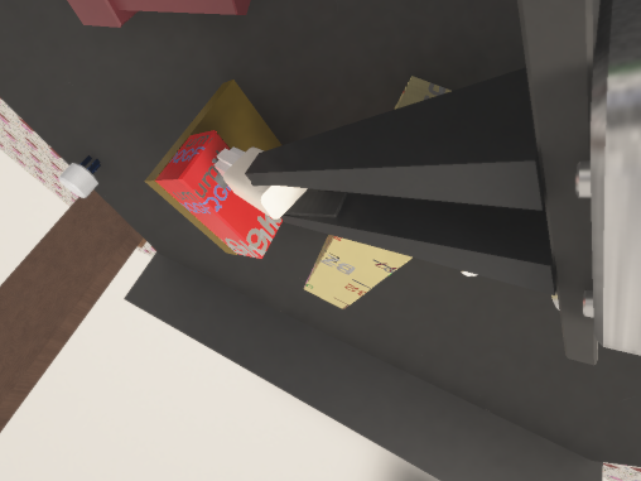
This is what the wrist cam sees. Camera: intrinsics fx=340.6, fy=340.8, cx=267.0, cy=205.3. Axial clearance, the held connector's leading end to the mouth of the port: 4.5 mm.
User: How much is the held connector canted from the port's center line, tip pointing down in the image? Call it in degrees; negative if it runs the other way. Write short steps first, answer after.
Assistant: Tip at [227, 161]
30 mm back along its center line: [266, 182]
If it were straight, that would be at [278, 155]
The difference has a component of 25.1 px down in the image
At about 2.77 px/mm, that's 25.1 / 2.77 = 9.1 mm
Its tail end leans asin(9.1 / 30) = 18° that way, so its tip points up in the image
=> -18

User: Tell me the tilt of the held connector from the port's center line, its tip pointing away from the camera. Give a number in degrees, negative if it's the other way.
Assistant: 11

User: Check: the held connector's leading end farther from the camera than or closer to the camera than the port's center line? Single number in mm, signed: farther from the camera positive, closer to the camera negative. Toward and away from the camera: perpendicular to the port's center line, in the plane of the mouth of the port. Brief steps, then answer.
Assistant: Tip at [227, 161], port at [226, 174]
Gap along the axis ≈ 4.5 mm
Pushed straight in, it lands at [221, 162]
Its miss has a component of 3.9 px closer to the camera
Scale that way ≈ 1.82 px/mm
Offset = 3.9 / 1.82 = 2.1 mm
=> -2.1
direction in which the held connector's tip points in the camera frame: [-0.55, -0.35, 0.76]
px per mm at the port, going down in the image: 2.3
